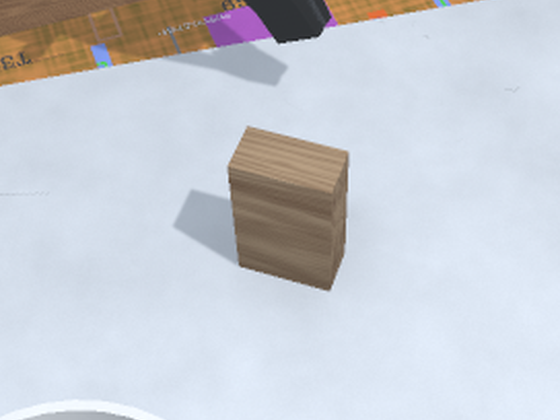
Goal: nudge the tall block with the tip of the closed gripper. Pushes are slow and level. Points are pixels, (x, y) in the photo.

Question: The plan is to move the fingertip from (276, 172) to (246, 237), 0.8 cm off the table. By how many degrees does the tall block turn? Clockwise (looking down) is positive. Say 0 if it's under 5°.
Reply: -41
